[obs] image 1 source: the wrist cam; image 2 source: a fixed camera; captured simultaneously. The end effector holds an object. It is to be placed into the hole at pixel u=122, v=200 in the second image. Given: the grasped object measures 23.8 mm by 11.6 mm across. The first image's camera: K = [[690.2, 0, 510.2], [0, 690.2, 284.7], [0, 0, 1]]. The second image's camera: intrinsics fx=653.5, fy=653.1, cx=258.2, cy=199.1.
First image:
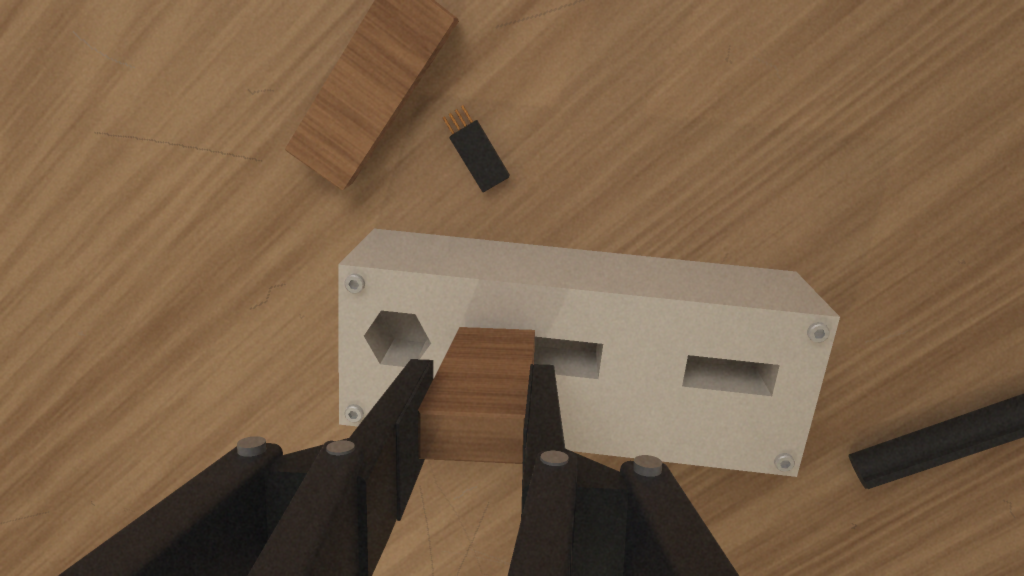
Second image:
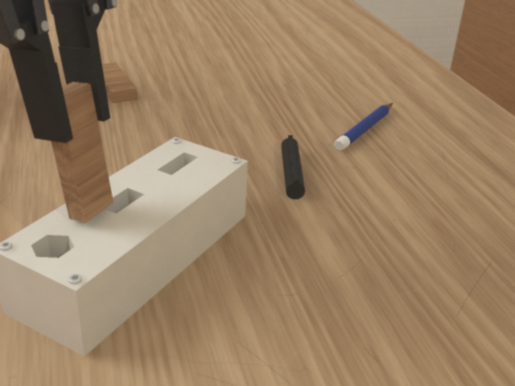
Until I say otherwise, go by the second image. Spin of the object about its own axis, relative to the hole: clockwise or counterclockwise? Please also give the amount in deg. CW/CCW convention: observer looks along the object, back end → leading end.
4° counterclockwise
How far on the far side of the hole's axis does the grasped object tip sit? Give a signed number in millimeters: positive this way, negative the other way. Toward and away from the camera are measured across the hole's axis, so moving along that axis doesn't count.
-13.0
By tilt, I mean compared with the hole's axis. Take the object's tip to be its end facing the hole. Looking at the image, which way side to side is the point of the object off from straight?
Right
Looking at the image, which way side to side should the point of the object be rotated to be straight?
Left
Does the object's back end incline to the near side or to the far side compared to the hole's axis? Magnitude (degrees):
6° to the far side
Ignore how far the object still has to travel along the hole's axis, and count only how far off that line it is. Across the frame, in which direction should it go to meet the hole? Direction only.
right
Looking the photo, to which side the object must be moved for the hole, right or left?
Right
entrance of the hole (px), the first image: (562, 357)
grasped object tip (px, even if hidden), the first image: (496, 345)
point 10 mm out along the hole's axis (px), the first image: (561, 371)
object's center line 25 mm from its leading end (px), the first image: (489, 371)
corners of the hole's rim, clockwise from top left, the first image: (525, 335), (603, 343), (598, 379), (521, 370)
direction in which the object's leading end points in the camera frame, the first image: [0.06, -0.21, 0.98]
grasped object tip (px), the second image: (92, 211)
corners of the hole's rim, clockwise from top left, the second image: (98, 206), (127, 187), (144, 194), (116, 213)
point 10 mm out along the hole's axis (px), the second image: (120, 185)
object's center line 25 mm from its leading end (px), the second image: (83, 170)
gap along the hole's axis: 2.6 mm
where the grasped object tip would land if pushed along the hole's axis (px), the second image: (92, 215)
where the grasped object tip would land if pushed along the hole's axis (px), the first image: (497, 342)
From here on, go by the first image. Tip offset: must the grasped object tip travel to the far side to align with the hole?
yes
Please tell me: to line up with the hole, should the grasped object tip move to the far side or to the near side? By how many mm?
2.7 mm to the far side
